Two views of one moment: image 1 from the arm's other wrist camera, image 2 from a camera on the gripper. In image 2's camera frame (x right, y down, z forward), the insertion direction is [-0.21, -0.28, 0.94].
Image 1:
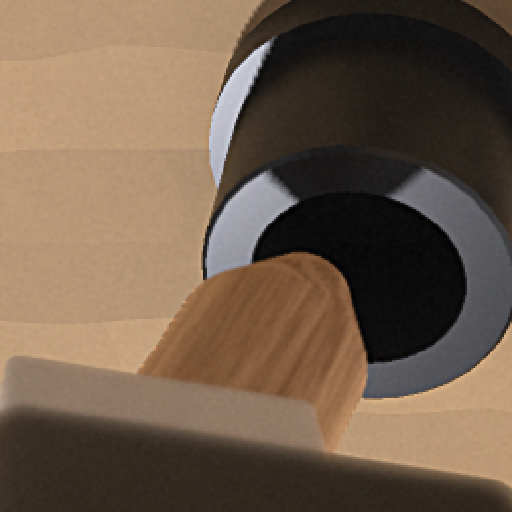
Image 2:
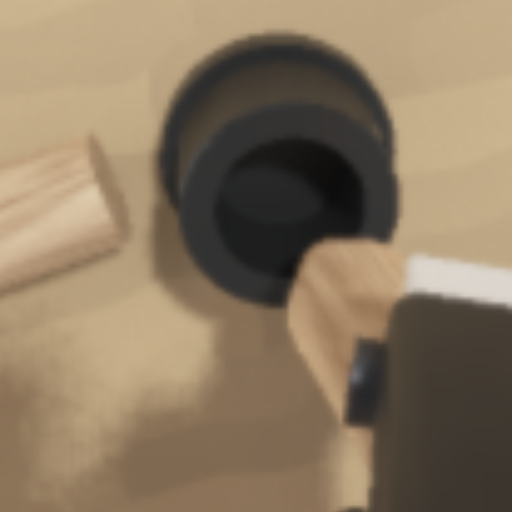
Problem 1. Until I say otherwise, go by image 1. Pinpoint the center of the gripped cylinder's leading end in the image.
(307, 289)
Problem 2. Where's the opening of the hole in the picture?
(357, 280)
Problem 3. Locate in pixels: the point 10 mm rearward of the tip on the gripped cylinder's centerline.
(262, 367)
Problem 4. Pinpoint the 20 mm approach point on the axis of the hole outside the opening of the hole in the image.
(329, 462)
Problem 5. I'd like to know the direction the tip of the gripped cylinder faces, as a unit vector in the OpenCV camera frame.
[0.40, -0.44, 0.80]
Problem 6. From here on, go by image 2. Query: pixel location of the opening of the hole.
(291, 209)
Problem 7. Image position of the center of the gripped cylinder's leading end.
(328, 267)
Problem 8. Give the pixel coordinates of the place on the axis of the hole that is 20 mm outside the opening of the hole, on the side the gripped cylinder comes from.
(308, 289)
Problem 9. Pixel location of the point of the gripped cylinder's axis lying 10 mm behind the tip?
(360, 312)
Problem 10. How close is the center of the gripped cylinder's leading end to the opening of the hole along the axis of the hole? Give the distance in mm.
7 mm
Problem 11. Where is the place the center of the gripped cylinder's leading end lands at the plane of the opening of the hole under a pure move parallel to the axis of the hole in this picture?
(322, 240)
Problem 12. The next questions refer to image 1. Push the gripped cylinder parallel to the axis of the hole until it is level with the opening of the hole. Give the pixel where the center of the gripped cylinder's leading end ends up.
(318, 232)
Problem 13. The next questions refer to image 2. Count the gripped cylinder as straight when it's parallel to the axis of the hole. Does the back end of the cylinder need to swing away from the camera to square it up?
No
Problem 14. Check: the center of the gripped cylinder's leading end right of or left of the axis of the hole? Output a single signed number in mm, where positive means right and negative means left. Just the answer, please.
2
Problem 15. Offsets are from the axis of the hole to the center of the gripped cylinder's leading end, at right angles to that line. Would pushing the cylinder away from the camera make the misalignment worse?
Yes
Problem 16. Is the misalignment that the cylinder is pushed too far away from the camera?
Yes
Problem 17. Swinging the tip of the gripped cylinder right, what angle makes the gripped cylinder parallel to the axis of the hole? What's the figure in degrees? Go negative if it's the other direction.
11
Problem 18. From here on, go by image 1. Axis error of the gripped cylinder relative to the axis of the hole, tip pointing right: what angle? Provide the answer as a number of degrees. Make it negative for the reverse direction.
12
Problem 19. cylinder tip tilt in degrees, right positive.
12
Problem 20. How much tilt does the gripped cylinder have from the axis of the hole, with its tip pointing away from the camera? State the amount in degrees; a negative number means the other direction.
3
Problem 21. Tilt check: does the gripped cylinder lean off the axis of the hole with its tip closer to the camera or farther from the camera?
farther
